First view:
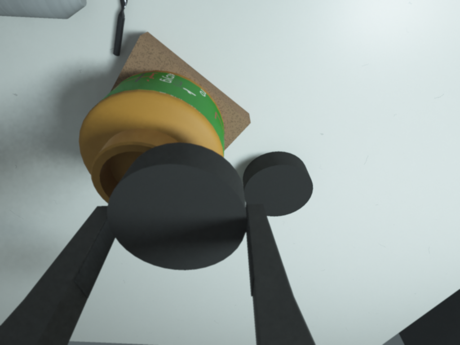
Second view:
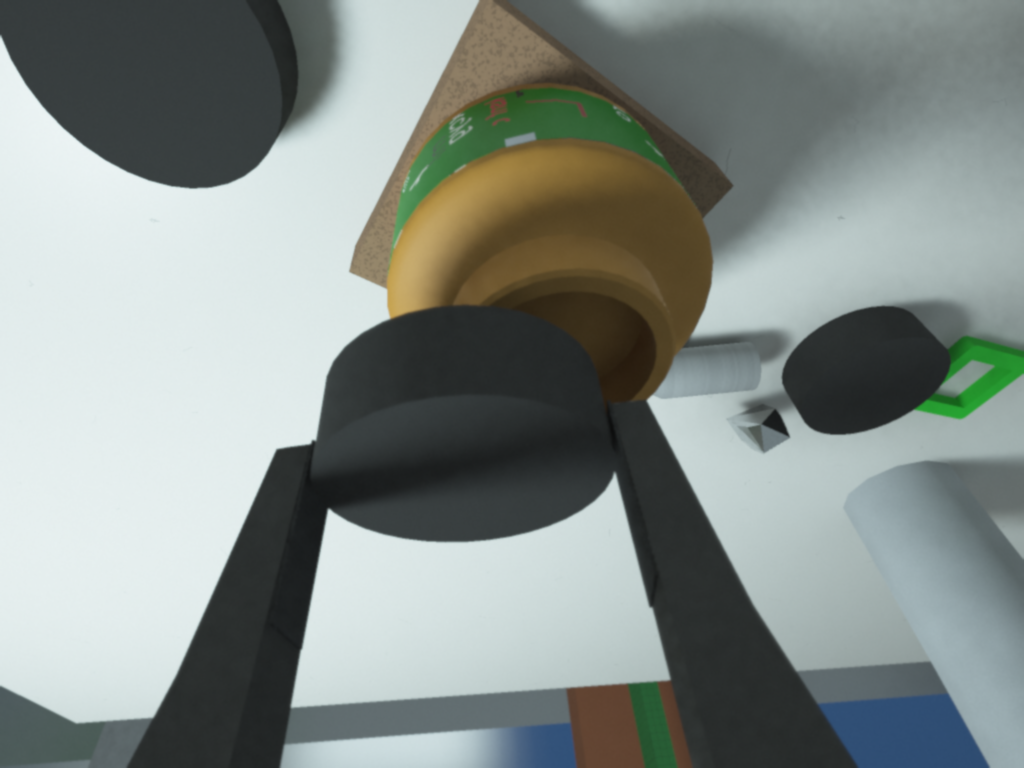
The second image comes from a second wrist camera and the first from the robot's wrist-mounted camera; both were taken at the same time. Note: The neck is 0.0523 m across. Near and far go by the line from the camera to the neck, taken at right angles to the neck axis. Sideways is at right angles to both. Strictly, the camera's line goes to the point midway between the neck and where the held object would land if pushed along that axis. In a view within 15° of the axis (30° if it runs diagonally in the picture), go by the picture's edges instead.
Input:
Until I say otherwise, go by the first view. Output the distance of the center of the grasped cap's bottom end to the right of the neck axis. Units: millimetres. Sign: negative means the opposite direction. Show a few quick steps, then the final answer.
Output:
Leading end at (185, 196), neck at (143, 186)
Gap along the axis ≈ 7.1 mm
Pushed straight on, it lands at (187, 187)
Its miss has a component of 42.4 px right
Scale that way ≈ 1.97 px/mm
Offset = 42.4 / 1.97 = 21.5 mm
Answer: +21.5

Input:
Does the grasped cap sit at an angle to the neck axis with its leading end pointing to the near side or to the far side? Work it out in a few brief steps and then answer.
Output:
Leading end at (185, 196)
20 mm back along its center line: (178, 224)
If it were straight, that would be at (178, 228)
The difference has a component of 3.5 px to the near side
At about 1.56 px/mm, that's 3.5 / 1.56 = 2.2 mm
Its tail end leans asin(2.2 / 20) = 6° that way, so its leading end points to the far side
Answer: Far side

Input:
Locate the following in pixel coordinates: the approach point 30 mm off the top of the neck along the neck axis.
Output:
(123, 232)

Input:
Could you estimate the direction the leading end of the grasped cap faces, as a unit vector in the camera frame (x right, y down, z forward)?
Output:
[-0.01, -0.50, 0.86]

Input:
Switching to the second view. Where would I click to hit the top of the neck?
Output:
(563, 368)

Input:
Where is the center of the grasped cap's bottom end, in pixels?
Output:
(464, 401)

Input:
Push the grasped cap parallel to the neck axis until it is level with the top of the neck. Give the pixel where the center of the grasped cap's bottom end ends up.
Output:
(464, 378)
